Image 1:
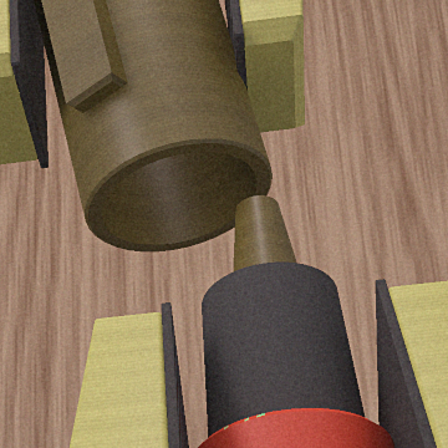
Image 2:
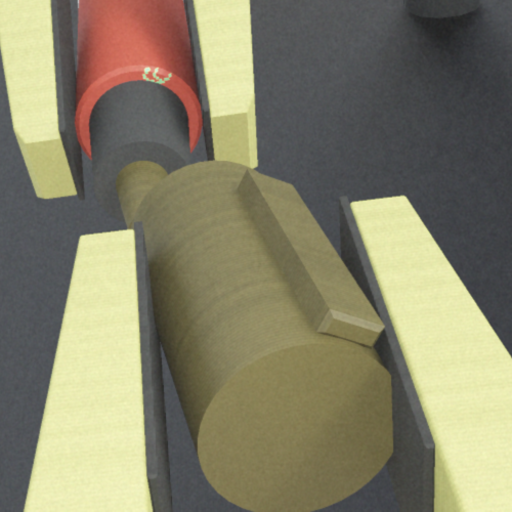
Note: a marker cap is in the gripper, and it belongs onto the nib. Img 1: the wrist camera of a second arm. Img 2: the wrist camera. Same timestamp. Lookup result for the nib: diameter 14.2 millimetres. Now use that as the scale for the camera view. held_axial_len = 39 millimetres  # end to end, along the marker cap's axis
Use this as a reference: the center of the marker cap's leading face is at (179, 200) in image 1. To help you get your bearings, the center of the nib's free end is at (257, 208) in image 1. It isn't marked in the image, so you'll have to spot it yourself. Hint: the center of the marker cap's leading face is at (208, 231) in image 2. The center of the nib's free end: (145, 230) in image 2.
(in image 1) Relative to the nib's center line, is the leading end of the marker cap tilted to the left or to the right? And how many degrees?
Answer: right, 8 deg
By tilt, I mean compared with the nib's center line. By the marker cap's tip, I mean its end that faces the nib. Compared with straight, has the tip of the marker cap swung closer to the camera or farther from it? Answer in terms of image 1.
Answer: farther
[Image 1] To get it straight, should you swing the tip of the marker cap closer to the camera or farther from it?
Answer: closer
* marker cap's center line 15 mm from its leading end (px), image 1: (147, 81)
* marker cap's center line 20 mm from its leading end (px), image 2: (249, 321)
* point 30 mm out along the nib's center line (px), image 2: (157, 397)
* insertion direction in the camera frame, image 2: [-0.01, -0.54, 0.84]
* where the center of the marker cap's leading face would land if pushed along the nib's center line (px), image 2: (206, 222)
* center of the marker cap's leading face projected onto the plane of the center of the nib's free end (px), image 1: (181, 217)
